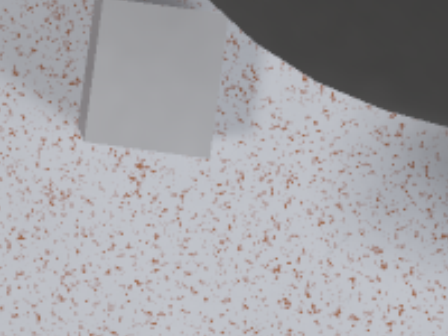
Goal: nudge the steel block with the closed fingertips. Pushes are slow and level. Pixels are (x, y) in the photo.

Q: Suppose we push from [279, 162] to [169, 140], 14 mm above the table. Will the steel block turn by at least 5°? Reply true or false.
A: true
